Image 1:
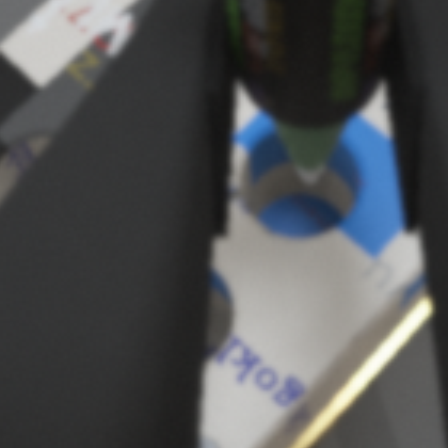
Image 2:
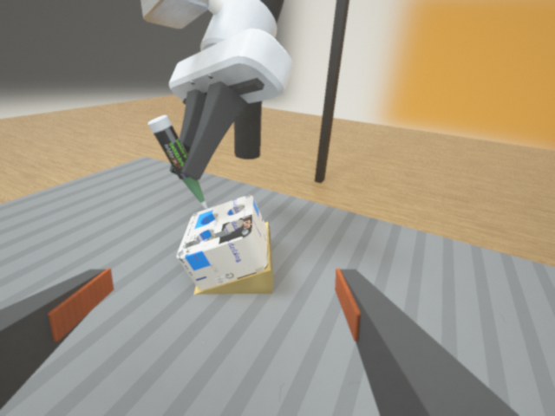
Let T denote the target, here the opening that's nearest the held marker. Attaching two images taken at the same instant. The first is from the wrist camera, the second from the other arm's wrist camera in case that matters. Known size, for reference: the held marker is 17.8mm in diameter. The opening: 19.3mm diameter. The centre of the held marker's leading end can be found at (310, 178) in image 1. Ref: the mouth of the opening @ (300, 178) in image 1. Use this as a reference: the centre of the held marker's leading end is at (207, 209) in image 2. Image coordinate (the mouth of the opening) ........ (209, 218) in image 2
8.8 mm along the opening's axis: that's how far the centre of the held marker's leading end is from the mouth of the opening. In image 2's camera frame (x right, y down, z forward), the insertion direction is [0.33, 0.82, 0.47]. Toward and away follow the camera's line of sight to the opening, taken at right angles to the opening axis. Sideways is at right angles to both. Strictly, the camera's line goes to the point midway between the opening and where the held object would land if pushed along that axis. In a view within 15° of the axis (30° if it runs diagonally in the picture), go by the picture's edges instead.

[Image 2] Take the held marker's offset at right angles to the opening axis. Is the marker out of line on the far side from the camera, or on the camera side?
On the far side from the camera, 2.6 mm.

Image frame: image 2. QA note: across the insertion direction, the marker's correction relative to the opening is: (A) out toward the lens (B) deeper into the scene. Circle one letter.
A

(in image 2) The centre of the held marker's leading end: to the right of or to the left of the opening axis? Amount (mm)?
right, 2.4 mm

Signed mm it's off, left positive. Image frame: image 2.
-2.4 mm
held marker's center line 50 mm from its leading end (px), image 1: (311, 25)
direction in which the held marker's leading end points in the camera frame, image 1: [0.02, 0.40, 0.91]
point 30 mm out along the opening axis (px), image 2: (195, 194)
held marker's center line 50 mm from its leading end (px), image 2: (183, 166)
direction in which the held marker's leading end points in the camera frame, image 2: [0.33, 0.82, 0.47]
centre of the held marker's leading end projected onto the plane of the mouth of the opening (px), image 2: (210, 216)
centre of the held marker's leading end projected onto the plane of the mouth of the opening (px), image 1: (309, 197)

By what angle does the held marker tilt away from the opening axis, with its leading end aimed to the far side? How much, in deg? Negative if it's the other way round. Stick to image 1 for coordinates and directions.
0
